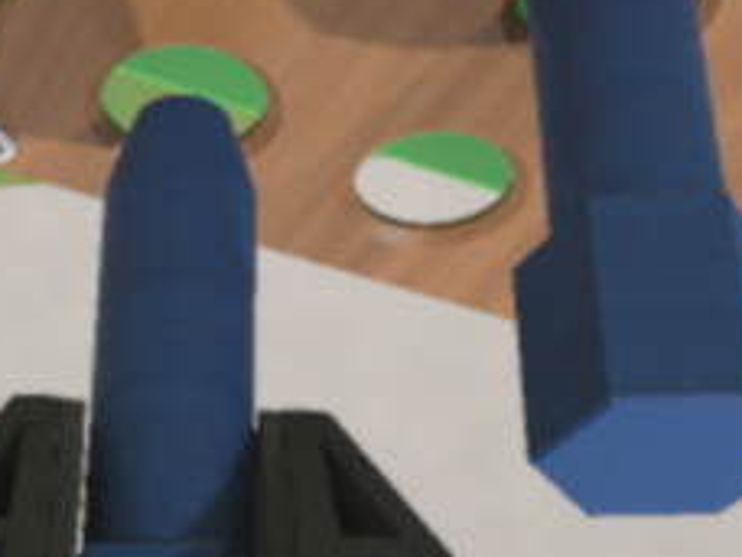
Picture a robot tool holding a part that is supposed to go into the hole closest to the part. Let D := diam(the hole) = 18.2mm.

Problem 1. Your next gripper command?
It's lined up and straight, so slide it straight in.
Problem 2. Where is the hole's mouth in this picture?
(183, 111)
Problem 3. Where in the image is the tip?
(182, 126)
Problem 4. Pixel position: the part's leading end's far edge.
(181, 158)
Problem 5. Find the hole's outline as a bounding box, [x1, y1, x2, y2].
[100, 54, 266, 164]
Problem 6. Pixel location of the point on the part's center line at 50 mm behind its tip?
(167, 538)
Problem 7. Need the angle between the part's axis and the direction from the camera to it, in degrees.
50°
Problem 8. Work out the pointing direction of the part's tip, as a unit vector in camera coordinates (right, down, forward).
[0.03, -0.86, 0.51]
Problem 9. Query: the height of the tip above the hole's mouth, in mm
2.1 mm
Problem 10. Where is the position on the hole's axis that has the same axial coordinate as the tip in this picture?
(183, 126)
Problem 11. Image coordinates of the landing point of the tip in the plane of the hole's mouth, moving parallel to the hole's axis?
(183, 111)
